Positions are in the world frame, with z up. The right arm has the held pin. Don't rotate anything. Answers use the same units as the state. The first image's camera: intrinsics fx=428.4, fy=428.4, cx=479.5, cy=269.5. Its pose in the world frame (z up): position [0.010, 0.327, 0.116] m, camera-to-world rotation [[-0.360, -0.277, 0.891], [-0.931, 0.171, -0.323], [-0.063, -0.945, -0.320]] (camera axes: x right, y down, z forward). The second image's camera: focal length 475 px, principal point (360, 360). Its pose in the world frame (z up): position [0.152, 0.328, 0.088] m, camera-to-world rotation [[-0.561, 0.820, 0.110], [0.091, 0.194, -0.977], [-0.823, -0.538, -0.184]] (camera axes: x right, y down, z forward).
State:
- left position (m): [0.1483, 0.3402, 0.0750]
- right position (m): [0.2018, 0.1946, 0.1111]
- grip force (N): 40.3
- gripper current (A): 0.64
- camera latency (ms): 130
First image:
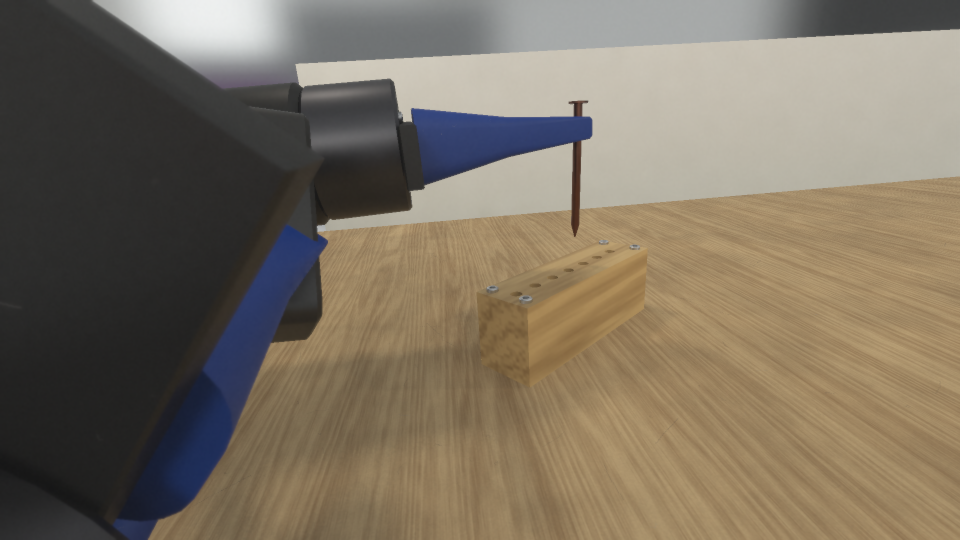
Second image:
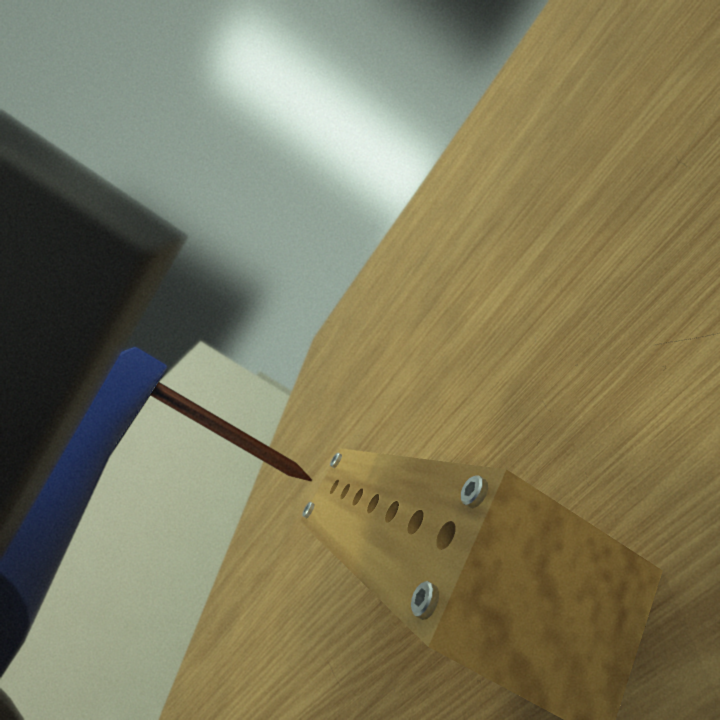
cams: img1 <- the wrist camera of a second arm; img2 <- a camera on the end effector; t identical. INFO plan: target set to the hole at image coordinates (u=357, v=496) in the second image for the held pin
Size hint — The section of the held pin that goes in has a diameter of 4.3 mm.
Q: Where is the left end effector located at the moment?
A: [0.1483, 0.3402, 0.0750]
